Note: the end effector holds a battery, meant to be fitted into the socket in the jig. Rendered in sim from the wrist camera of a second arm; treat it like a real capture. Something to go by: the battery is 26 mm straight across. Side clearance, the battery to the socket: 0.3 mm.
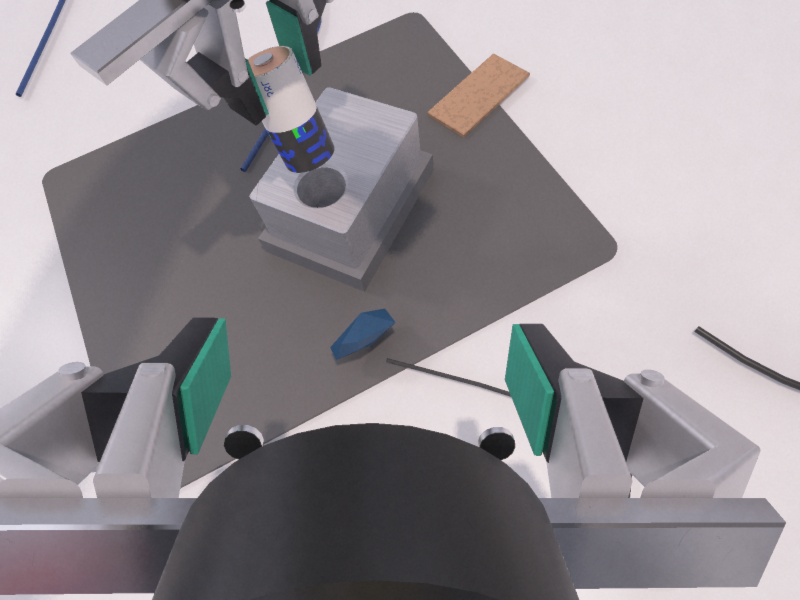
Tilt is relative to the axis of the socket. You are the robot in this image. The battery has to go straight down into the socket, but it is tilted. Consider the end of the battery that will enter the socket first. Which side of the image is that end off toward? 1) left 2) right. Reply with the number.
2

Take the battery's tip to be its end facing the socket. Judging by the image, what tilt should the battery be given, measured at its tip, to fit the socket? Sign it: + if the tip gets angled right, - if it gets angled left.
-6°

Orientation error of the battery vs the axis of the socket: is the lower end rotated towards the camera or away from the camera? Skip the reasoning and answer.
Towards

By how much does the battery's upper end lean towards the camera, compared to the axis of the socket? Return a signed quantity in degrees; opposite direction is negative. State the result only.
-17

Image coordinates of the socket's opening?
[320, 185]

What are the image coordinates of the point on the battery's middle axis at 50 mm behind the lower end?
[264, 61]

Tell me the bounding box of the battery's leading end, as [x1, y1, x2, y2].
[286, 140, 334, 173]

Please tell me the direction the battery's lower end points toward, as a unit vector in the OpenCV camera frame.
[0.28, 0.63, 0.73]

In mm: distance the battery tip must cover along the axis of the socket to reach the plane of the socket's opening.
23.1 mm

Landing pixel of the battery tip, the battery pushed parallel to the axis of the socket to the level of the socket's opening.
[320, 185]
